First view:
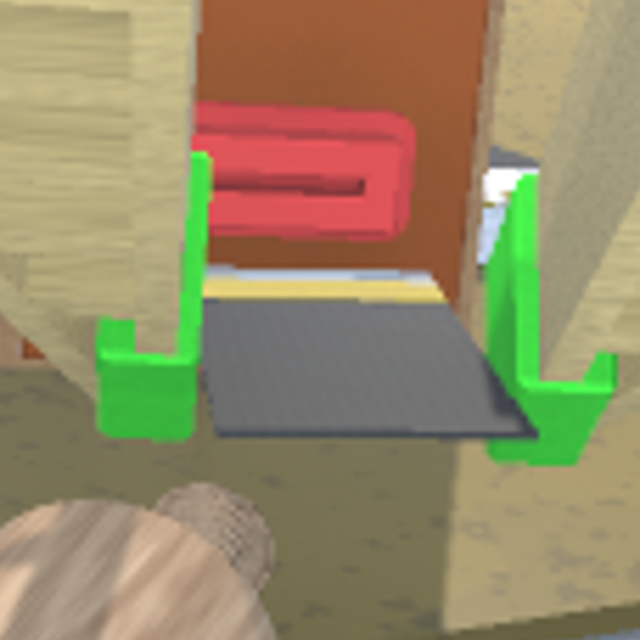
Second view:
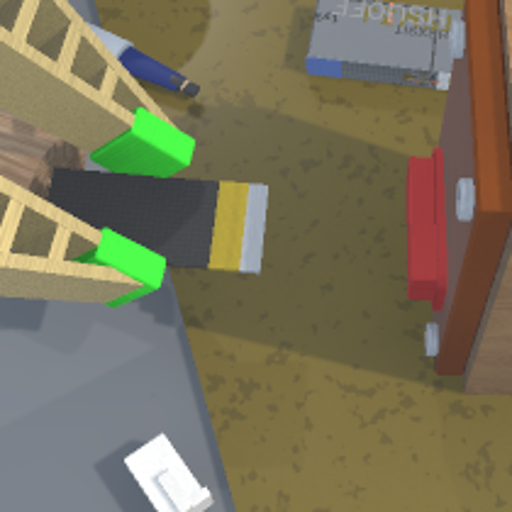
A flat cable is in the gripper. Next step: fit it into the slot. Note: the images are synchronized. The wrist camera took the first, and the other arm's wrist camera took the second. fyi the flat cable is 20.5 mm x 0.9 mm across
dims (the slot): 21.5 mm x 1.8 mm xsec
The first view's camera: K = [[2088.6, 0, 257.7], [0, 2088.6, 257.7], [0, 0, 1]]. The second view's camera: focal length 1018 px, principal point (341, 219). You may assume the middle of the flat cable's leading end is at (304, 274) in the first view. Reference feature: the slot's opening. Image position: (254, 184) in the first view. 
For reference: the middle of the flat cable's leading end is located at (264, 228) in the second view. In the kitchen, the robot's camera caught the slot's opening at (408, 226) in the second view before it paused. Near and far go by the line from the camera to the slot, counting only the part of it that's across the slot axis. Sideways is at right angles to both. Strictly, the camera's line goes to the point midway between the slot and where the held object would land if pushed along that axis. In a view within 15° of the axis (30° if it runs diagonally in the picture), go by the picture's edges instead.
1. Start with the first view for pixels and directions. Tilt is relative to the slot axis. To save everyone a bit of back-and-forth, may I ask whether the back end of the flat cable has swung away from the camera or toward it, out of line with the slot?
Toward

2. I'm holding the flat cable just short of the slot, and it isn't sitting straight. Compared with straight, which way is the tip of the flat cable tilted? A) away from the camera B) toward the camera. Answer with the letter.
A
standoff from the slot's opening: 28.9 mm
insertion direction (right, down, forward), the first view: [-0.11, -0.28, 0.95]
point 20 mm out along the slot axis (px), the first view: (278, 241)
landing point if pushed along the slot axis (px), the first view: (266, 187)

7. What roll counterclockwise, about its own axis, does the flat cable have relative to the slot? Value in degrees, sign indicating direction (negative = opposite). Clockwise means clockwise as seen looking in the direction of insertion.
+2

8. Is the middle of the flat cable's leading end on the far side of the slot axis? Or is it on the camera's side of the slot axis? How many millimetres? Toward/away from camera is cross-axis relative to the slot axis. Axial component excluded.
far side, 0.7 mm
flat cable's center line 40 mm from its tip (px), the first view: (370, 417)
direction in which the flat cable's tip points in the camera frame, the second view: [1.00, 0.08, 0.05]
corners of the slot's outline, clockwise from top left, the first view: (144, 170), (365, 180), (363, 198), (143, 188)
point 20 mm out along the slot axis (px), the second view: (308, 224)
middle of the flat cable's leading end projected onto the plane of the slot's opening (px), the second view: (408, 232)
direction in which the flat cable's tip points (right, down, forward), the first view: [-0.08, -0.22, 0.97]
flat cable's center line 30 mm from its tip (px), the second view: (113, 215)
